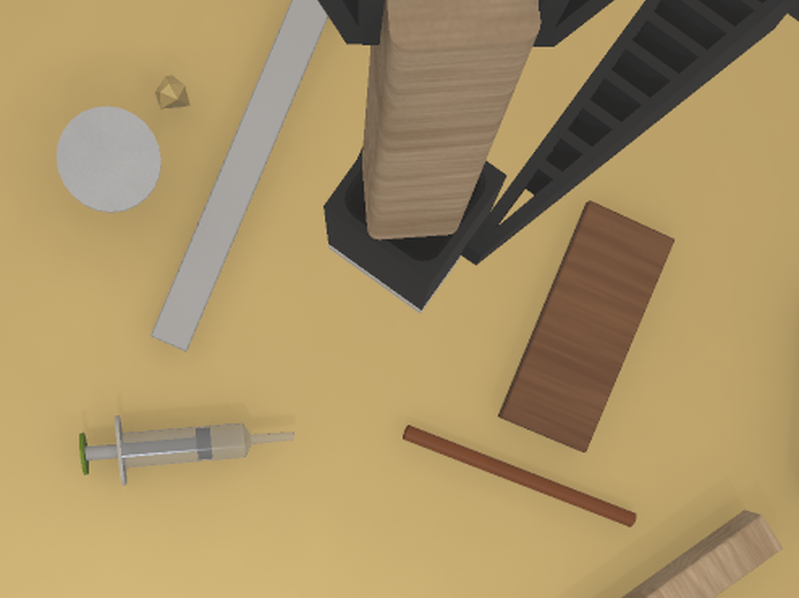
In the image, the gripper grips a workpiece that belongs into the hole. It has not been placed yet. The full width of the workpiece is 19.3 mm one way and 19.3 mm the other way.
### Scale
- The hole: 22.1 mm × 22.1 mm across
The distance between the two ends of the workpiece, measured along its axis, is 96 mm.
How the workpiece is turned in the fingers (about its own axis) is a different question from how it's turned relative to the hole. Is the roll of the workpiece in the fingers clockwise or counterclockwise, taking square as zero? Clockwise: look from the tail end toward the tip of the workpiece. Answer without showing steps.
Counterclockwise
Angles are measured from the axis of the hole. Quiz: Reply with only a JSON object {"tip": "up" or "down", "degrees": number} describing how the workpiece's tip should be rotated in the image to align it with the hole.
{"tip": "up", "degrees": 2}
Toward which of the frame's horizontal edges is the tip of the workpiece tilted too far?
Toward the bottom edge
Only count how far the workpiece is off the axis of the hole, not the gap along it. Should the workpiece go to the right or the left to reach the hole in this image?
The right
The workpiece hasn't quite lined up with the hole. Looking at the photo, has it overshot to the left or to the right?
It has overshot to the left.
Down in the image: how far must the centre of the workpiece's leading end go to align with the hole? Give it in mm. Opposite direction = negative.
-0.6
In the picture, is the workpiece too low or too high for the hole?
It's too low in the picture.
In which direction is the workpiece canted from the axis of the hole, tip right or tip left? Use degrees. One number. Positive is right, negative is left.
-1
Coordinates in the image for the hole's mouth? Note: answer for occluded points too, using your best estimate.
(415, 190)
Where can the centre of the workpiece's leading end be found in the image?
(410, 191)
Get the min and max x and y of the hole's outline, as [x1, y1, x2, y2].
[342, 117, 488, 263]
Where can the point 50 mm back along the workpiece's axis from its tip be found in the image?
(430, 103)
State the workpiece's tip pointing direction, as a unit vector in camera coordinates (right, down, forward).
[-0.02, 0.02, 1.00]
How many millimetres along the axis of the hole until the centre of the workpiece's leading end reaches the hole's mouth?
Unclear from nearly end-on: probably 0 to 14 mm. A look from the side would settle it.
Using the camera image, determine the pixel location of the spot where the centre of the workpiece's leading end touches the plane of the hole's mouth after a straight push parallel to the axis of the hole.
(410, 193)
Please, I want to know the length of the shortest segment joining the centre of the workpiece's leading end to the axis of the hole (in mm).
1.2 mm
